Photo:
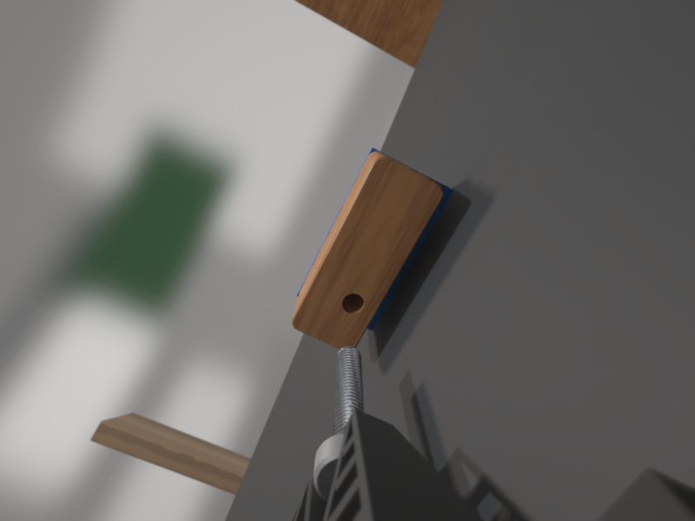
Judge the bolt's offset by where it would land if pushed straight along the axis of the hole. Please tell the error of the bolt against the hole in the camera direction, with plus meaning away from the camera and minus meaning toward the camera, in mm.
+3 mm
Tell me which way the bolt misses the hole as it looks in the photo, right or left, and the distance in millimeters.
Left, 2 millimeters
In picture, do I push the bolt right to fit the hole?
Yes
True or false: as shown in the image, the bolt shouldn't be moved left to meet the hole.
True
